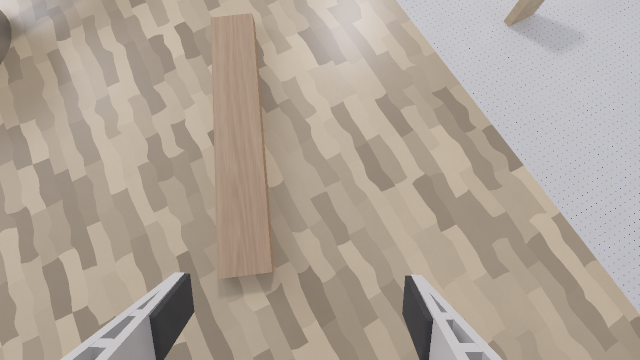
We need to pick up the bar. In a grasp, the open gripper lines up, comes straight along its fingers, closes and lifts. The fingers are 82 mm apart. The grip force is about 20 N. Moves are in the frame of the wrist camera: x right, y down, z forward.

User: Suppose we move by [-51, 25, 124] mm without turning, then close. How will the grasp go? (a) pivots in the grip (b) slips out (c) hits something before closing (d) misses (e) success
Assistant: e

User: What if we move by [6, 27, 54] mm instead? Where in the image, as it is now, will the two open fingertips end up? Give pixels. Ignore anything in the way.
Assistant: [242, 303] and [386, 305]

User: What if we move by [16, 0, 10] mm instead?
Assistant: [240, 283] and [434, 285]

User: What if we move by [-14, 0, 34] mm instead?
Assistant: [194, 267] and [357, 268]

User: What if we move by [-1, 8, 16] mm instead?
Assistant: [205, 297] and [390, 298]

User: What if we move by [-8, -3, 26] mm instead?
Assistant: [199, 265] and [371, 266]

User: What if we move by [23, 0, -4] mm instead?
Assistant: [249, 296] and [467, 299]
